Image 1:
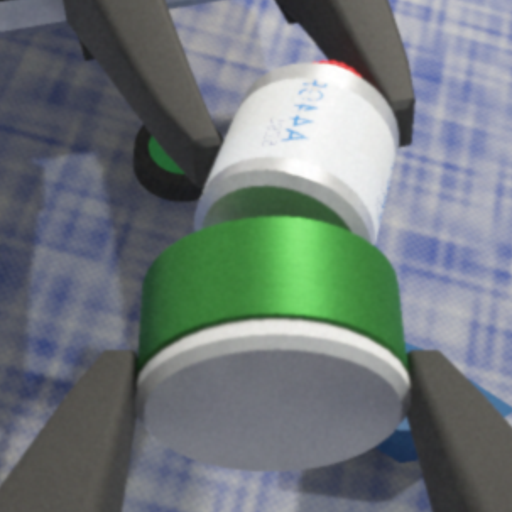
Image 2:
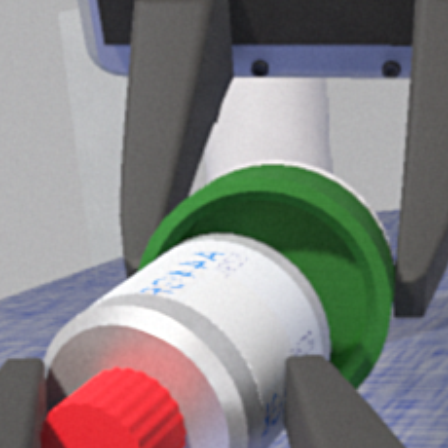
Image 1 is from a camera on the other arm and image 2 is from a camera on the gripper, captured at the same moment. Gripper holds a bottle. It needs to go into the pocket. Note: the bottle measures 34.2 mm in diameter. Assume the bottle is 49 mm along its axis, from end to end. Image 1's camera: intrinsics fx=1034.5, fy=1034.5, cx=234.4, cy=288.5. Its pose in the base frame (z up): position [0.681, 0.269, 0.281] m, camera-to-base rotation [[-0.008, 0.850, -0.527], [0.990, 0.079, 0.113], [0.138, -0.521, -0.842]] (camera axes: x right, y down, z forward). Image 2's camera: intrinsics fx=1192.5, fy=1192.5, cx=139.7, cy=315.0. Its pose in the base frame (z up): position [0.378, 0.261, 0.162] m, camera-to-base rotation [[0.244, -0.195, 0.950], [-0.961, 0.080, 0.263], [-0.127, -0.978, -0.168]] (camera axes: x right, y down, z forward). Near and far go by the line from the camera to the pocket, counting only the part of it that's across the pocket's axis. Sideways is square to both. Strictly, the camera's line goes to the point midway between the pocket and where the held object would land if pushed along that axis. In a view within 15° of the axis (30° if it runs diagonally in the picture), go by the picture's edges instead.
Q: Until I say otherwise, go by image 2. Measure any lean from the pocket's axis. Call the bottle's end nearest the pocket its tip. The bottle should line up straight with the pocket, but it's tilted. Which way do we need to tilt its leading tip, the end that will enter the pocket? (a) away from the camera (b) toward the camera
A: a

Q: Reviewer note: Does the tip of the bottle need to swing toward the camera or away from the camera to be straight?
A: The tip needs to swing 14.0° away from the camera.

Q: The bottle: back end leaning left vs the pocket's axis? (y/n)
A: Yes

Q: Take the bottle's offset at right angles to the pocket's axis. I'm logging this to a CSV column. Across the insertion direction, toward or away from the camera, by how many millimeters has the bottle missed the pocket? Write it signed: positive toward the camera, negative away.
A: -1.7

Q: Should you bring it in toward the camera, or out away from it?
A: In toward the camera

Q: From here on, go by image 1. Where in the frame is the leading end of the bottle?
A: (279, 248)

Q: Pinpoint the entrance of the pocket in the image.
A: (269, 297)

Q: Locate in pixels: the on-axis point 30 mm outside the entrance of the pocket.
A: (266, 171)

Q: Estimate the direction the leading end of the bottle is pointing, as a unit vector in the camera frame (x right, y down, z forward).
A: [-0.25, 0.71, -0.66]

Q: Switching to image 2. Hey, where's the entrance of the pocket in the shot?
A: (259, 305)

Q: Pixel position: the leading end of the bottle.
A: (237, 327)

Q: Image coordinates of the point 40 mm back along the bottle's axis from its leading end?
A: (124, 429)

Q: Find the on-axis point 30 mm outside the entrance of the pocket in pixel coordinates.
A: (232, 352)

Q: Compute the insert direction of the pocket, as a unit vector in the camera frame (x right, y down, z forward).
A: [0.24, -0.25, 0.94]

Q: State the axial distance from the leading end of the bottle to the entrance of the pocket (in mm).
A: 11.8 mm

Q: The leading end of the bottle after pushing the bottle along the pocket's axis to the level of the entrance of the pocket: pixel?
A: (248, 309)

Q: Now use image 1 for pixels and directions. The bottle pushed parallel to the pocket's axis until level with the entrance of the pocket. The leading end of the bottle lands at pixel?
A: (280, 300)

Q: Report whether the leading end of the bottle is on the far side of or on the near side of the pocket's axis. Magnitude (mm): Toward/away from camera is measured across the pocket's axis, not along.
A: Far side, 1.0 mm
